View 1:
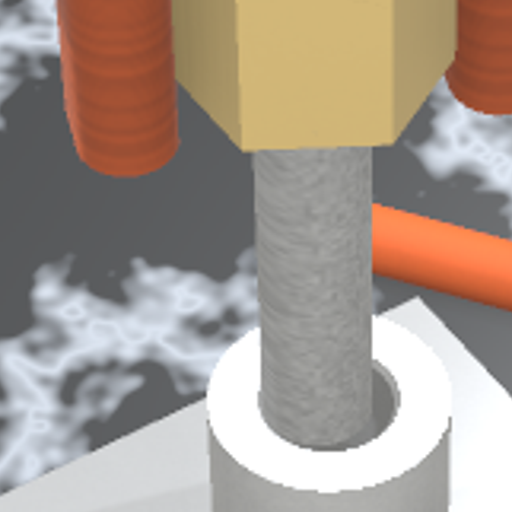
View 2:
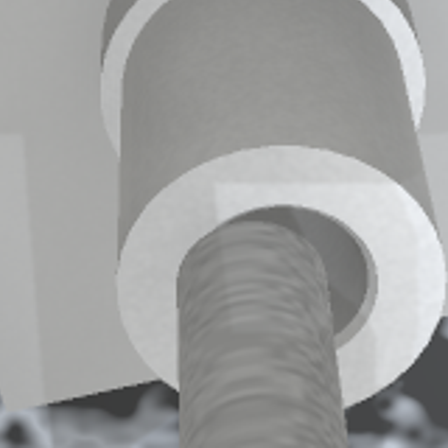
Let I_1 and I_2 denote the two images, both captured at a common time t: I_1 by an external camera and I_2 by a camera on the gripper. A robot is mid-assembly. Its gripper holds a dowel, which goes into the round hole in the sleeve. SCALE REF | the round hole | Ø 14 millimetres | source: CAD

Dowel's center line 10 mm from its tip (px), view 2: (258, 374)
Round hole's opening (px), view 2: (281, 286)
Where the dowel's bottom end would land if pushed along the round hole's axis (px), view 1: (317, 419)
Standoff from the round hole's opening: 2.4 mm

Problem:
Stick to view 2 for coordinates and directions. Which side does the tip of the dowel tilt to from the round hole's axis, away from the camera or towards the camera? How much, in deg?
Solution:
0.0°
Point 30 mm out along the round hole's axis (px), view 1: (326, 196)
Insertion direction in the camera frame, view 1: [-0.02, 0.65, 0.76]

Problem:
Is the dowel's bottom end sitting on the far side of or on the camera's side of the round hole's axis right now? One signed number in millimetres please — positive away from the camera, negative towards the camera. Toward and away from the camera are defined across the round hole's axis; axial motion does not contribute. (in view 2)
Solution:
-2.3

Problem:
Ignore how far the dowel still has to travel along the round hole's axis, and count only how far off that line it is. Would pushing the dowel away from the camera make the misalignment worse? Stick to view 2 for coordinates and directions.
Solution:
No
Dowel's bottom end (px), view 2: (251, 284)
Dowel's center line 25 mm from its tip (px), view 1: (314, 236)

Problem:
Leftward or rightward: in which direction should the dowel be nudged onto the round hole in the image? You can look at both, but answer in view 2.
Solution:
Rightward

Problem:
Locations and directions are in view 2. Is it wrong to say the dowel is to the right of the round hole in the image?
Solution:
Yes
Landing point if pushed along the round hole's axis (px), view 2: (250, 264)
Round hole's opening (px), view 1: (329, 398)
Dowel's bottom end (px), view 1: (317, 404)
